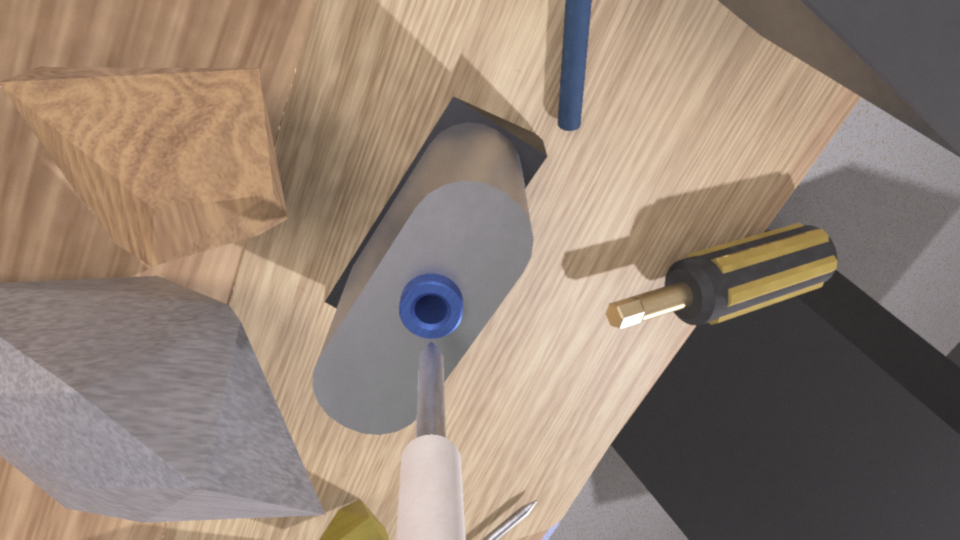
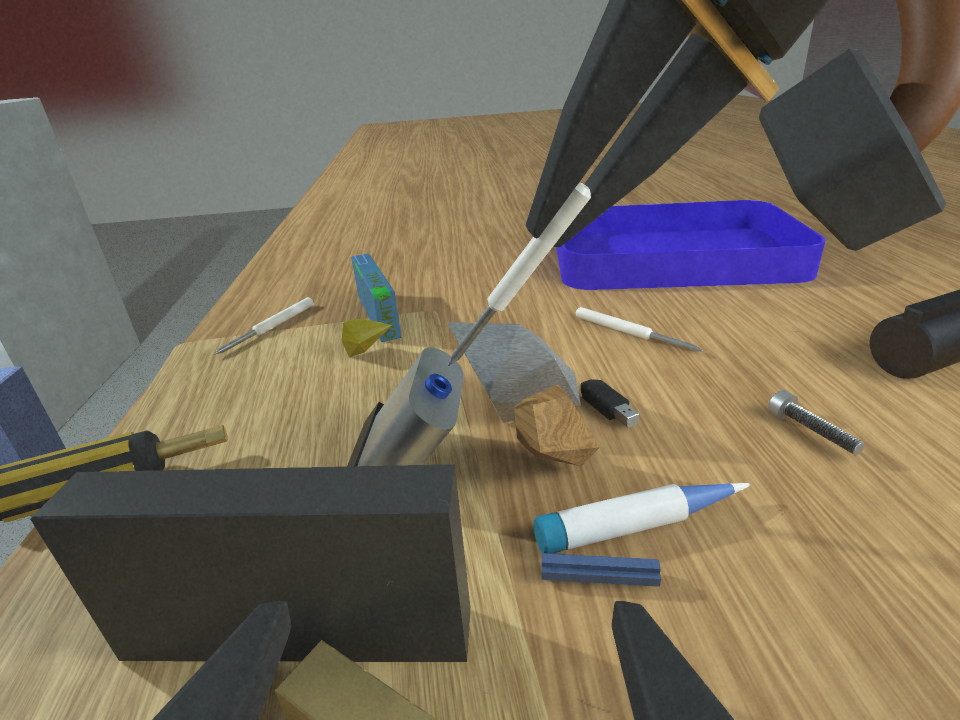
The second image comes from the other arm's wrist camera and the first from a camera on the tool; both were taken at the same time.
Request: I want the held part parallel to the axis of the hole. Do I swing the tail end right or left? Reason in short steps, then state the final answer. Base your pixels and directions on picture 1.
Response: Tip at (431, 343)
50 mm back along its center line: (430, 501)
If it were straight, that would be at (410, 519)
The difference has a component of 17.9 px right
At about 7.5 px/mm, that's 17.9 / 7.5 = 2.4 mm
Its tail end leans asin(2.4 / 50) = 3° that way, so its tip points left
Answer: left
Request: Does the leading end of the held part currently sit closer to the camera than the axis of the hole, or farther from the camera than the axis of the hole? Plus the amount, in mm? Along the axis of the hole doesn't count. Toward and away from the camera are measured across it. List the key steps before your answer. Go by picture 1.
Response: Picture 1: tip at (431, 343), hole at (430, 311)
Picture 2: tip at (448, 365), hole at (441, 382)
Let g be the gap along the axis, d the offset away from picture 1's camera, and s the offset to the right in picture 1
s ≈ 0.8 mm
In picture 1 it looks 6.0 mm out along the axis: 0.44 g + 0.9 d - 0.01 s = 6.0
In picture 2 it looks 8.5 mm out along the axis: 0.86 g + 0.4 d - 0.32 s = 8.5
Solving: g = 9.2 mm, d = 2.2 mm
Answer: 2.2 mm farther
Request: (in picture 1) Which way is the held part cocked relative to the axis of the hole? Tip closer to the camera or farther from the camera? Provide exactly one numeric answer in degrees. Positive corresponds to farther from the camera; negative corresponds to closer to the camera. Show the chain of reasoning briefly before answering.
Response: If it were straight, the held part would be seen about 28° from end-on
It's seen about 25° from end-on
Its tail end leans 28 - 25 = 3° closer to the camera, so its tip points farther from the camera
Answer: 3
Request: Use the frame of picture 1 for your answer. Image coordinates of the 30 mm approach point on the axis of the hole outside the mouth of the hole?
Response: (420, 390)
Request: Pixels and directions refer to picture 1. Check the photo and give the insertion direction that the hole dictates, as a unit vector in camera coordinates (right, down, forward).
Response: [0.00, -0.39, 0.92]
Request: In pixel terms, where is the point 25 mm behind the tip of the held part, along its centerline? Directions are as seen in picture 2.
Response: (477, 328)
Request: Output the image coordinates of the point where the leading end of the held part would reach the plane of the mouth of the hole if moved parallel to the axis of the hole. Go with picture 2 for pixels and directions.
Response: (438, 379)
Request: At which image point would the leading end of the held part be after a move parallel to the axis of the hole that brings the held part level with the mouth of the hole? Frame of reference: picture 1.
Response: (433, 321)
